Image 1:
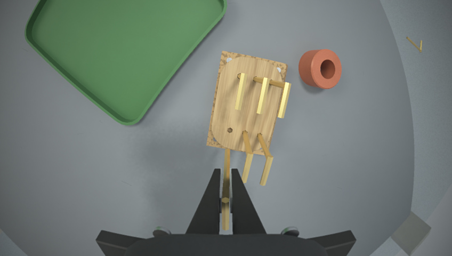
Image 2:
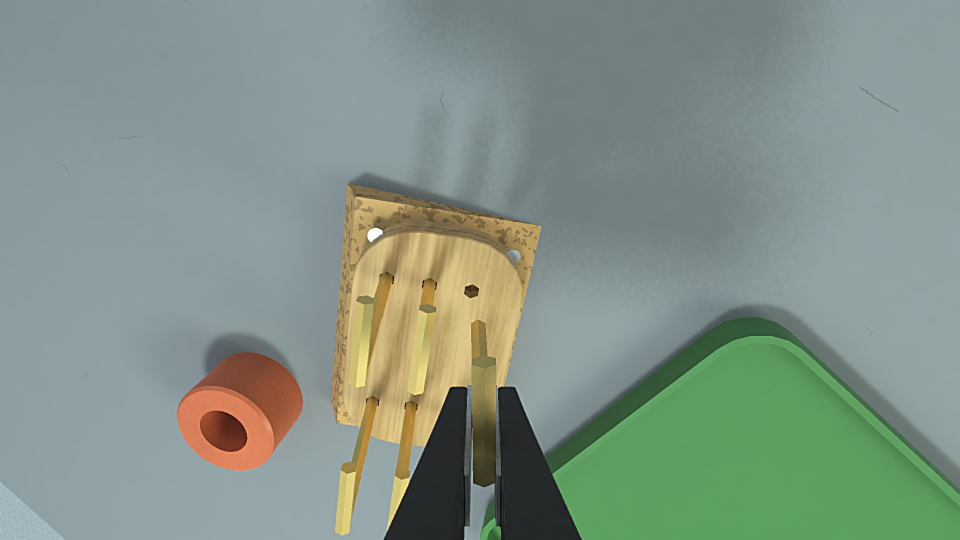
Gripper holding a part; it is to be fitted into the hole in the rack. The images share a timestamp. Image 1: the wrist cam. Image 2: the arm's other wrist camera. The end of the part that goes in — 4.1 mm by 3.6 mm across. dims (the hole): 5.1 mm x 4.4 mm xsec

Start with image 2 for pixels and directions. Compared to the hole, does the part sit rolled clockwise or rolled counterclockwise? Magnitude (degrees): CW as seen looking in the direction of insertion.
counterclockwise, 10 degrees
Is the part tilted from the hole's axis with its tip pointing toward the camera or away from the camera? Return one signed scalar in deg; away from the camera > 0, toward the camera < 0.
6
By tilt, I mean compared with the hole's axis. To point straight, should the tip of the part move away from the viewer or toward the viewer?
toward
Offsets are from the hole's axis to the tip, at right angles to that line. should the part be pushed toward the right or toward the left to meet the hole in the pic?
toward the left
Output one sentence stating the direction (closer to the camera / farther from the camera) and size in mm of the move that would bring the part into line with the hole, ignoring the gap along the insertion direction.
Move it 6 mm farther from the camera.
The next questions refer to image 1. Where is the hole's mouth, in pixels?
(229, 130)
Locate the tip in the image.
(227, 150)
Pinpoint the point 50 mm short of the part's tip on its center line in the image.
(225, 197)
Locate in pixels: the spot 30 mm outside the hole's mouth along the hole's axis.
(229, 142)
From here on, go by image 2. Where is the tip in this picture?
(478, 326)
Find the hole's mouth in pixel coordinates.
(471, 291)
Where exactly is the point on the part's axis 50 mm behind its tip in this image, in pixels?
(483, 452)
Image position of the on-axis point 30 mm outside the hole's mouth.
(472, 343)
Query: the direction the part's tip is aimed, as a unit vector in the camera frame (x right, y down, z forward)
[-0.02, -0.32, 0.95]
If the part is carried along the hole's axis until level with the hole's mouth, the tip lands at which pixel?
(476, 273)
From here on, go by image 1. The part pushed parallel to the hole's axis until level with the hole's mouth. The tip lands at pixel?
(228, 136)
